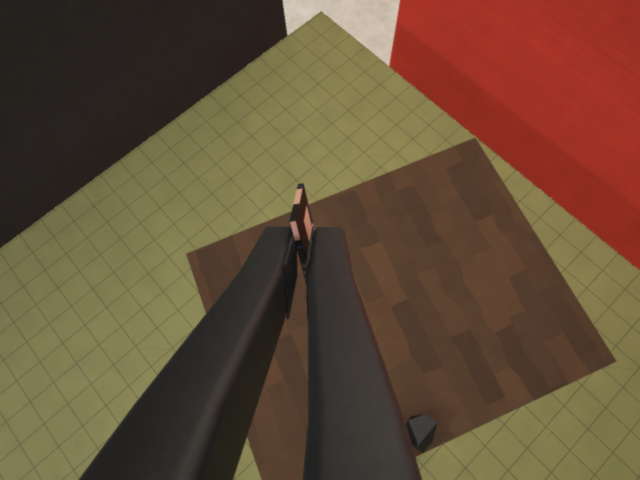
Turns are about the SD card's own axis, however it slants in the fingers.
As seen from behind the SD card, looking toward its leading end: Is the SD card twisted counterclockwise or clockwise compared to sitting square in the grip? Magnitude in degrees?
Counterclockwise, 11°
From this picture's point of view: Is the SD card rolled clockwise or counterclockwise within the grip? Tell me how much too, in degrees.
Counterclockwise, 11°
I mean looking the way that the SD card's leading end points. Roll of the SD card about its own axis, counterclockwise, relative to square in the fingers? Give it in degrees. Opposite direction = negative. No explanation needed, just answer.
11
